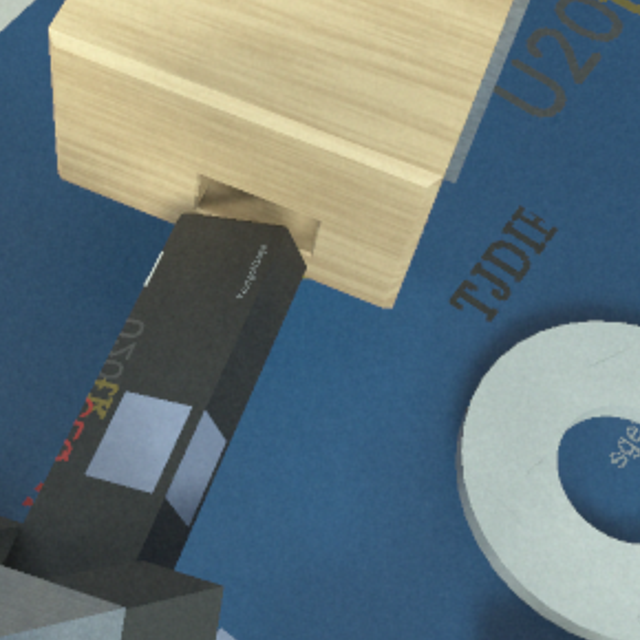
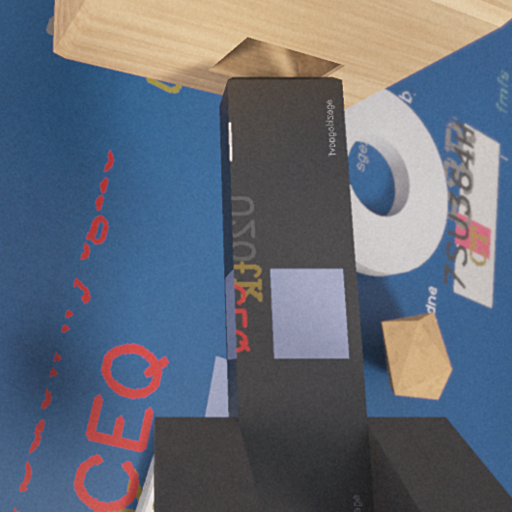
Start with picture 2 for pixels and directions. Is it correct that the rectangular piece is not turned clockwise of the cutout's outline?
Yes
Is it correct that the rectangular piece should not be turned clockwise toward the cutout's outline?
No
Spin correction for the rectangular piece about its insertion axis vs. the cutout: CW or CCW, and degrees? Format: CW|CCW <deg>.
CW 25
